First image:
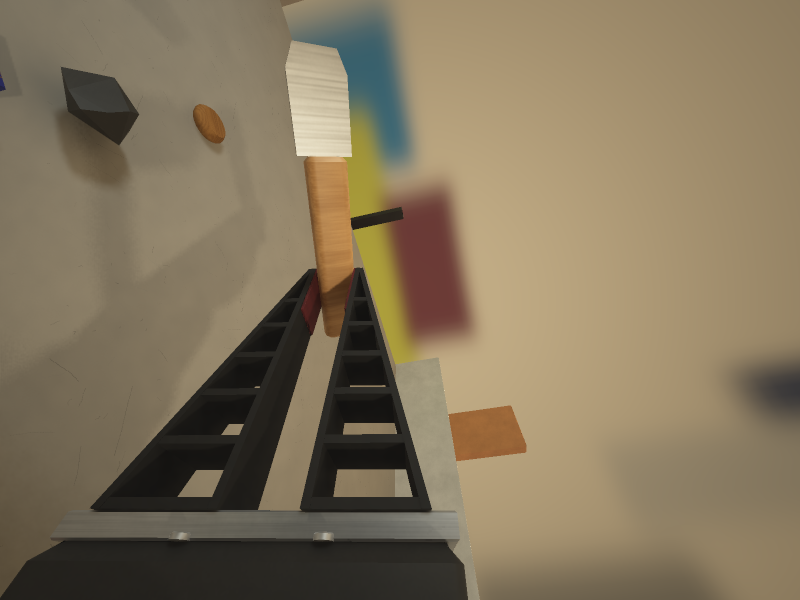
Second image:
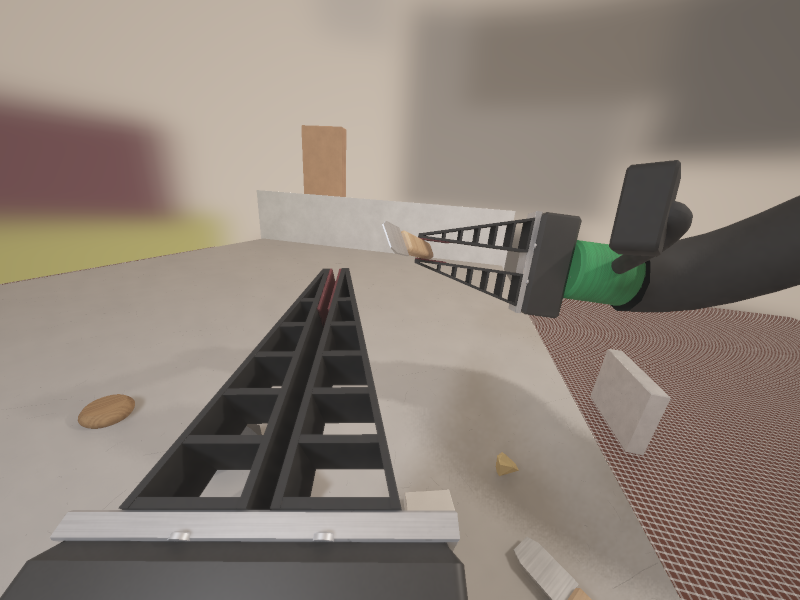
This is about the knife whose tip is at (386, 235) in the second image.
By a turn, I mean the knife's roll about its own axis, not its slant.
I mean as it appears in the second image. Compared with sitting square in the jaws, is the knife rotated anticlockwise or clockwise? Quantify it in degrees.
29.0° anticlockwise

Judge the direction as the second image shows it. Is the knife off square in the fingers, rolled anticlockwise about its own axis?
yes

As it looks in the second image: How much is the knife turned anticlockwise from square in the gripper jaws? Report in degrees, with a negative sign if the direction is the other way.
29.0

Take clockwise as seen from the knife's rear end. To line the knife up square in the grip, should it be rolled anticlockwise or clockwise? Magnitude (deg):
29.0° anticlockwise
